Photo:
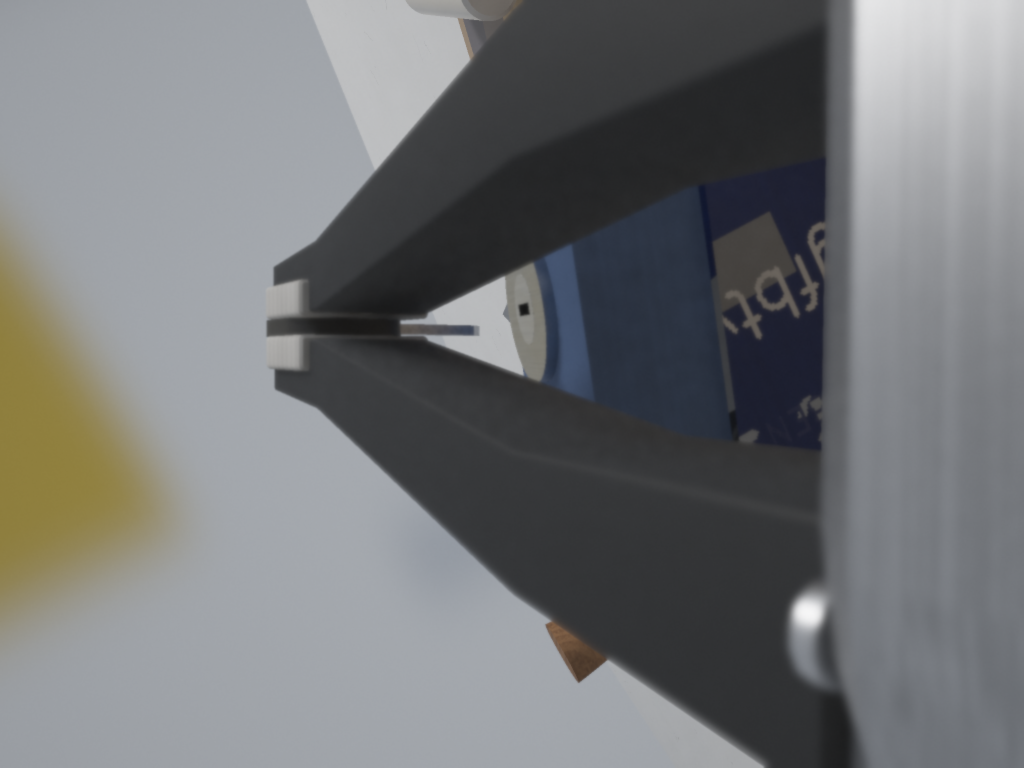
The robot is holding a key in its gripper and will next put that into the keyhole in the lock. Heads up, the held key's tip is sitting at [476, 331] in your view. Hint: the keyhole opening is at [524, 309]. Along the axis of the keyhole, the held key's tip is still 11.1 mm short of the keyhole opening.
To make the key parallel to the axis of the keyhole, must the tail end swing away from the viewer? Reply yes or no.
yes
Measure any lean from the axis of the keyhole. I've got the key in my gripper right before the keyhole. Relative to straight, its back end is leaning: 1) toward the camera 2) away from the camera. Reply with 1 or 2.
1
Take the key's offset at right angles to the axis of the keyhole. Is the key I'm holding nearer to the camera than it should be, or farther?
It's nearer than it should be.
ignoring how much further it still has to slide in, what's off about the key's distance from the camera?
it's too close
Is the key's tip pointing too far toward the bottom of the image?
Yes
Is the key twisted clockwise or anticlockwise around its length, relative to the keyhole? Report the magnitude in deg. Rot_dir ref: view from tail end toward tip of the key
clockwise, 2°
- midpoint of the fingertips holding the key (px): [327, 329]
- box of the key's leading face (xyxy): [473, 326, 479, 336]
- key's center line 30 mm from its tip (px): [330, 328]
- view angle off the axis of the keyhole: 77°
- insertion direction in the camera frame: [0.97, -0.16, 0.20]
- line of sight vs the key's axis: 60°
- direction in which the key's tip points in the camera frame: [0.85, -0.02, 0.53]
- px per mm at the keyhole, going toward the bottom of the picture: 4.9
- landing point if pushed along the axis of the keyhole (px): [530, 322]
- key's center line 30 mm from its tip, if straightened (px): [323, 354]
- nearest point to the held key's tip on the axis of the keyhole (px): [471, 317]
